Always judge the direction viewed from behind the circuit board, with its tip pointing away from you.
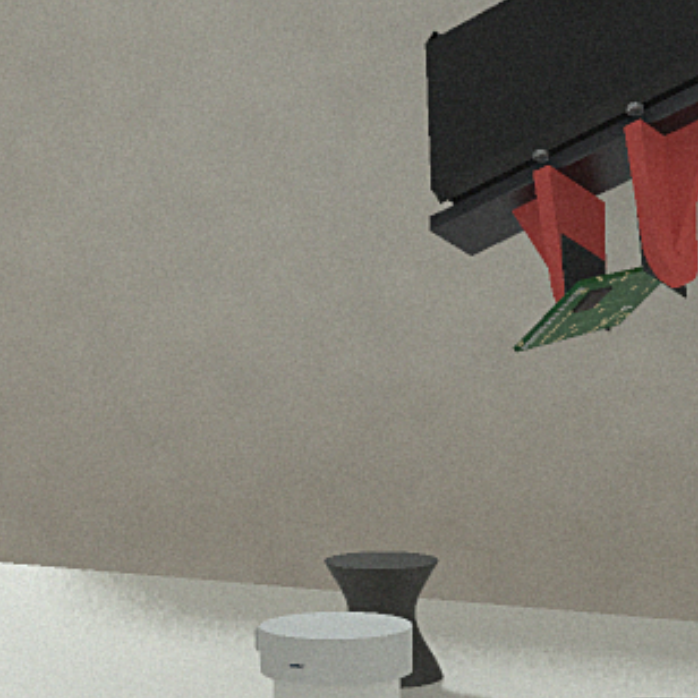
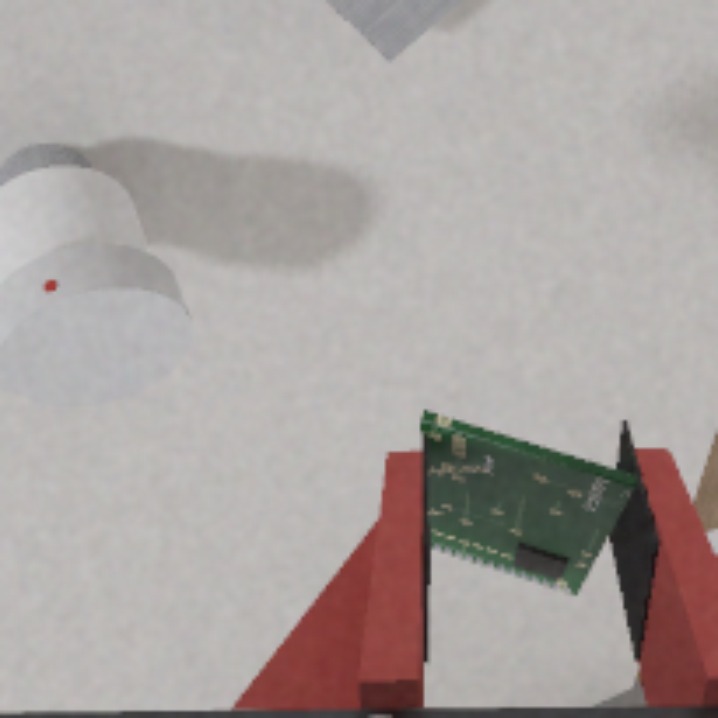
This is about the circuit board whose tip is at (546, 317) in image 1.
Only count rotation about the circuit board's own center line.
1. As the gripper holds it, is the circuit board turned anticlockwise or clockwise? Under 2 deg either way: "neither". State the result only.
clockwise

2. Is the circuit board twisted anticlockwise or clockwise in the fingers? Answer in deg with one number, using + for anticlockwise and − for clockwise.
-19
